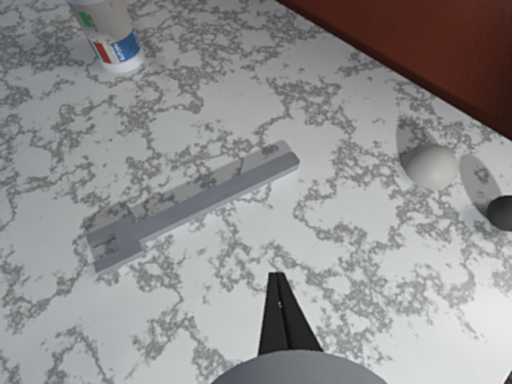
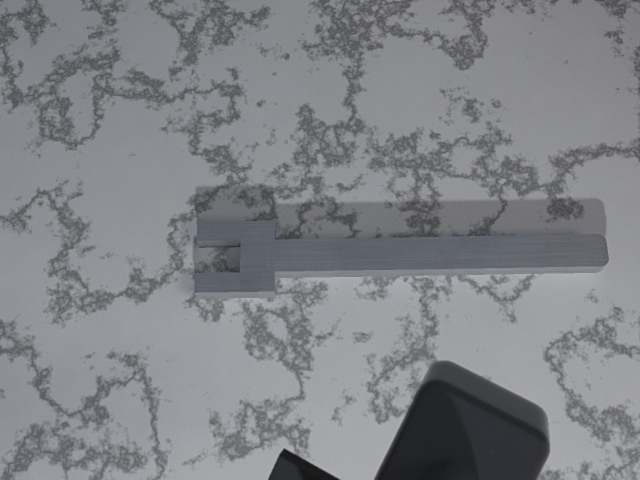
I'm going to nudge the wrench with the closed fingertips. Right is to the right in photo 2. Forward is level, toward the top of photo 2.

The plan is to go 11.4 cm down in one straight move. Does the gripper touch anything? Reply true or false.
false
